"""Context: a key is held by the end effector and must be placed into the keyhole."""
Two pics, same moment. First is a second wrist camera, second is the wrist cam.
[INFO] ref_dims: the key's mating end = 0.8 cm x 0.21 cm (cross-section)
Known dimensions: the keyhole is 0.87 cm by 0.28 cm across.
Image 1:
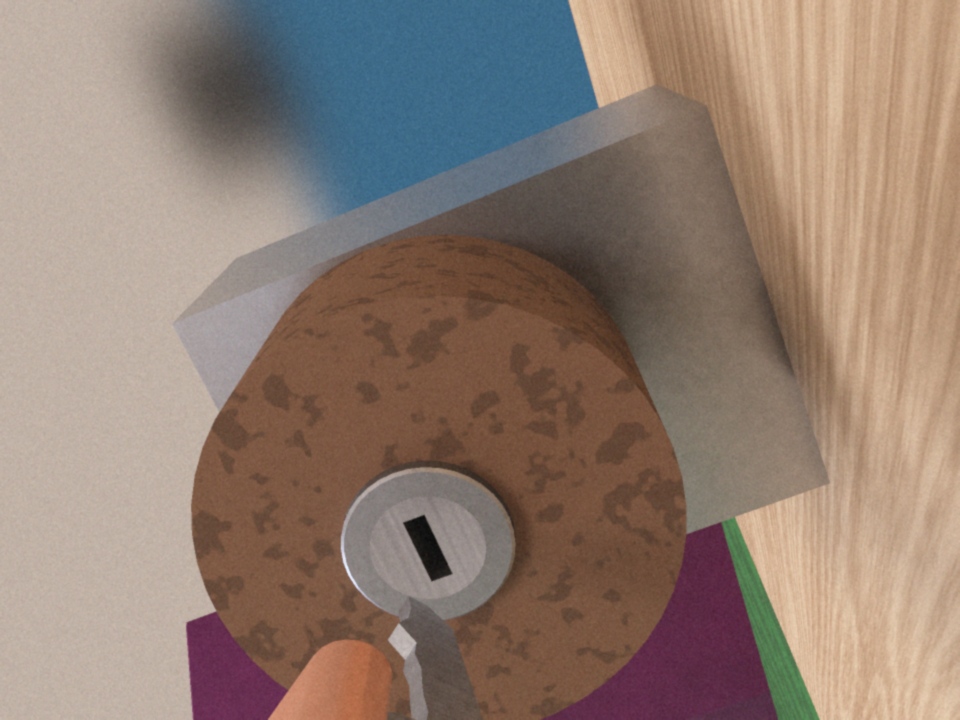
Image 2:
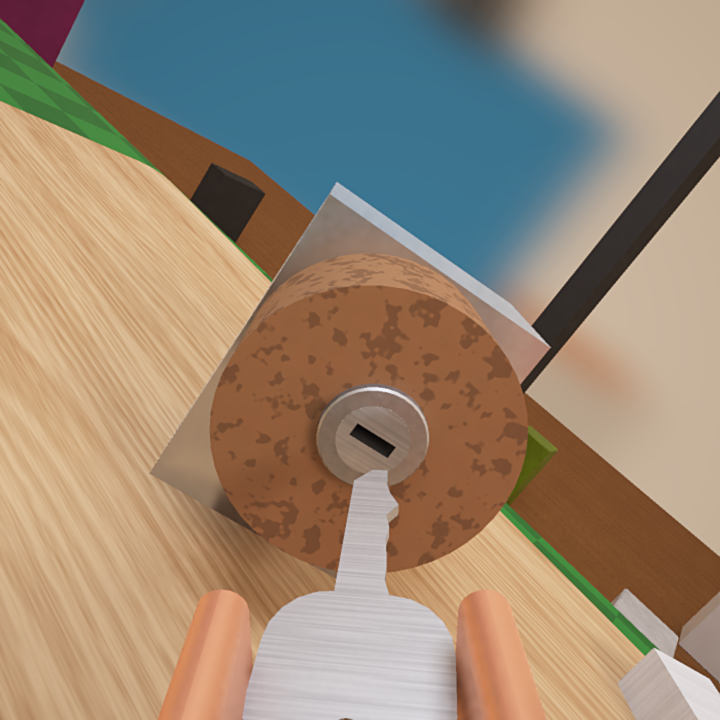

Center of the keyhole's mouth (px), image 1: x=428, y=548
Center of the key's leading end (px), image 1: x=412, y=608
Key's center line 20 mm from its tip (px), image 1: x=440, y=714
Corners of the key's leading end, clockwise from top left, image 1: x=408, y=595, x=427, y=605, x=416, y=620, x=398, y=611
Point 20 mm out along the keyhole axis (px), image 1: x=418, y=647
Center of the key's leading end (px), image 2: x=380, y=475
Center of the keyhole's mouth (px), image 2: x=372, y=440
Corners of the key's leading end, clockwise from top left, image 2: x=373, y=469, x=387, y=470, x=387, y=480, x=373, y=479
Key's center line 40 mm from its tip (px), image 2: x=350, y=704
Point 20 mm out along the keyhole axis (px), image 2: x=375, y=497
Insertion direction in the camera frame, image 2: [0.00, -0.33, 0.94]
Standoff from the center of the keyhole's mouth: 13 mm
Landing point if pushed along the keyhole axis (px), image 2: x=378, y=439
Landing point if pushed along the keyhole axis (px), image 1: x=419, y=546
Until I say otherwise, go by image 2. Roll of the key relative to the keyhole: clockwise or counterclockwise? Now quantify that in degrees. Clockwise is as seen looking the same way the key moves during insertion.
Counterclockwise, 34 deg
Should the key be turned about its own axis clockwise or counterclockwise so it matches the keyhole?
Clockwise
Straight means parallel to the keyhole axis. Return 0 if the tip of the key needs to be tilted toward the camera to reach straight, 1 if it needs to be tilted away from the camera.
1
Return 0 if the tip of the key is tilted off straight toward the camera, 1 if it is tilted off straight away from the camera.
0
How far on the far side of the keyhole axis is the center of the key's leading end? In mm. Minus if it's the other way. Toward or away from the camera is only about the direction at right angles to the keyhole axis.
0
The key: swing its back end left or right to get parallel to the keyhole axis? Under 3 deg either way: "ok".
Right
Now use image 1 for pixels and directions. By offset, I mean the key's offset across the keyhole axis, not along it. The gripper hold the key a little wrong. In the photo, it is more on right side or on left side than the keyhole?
Left side
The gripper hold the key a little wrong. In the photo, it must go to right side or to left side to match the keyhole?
Right side
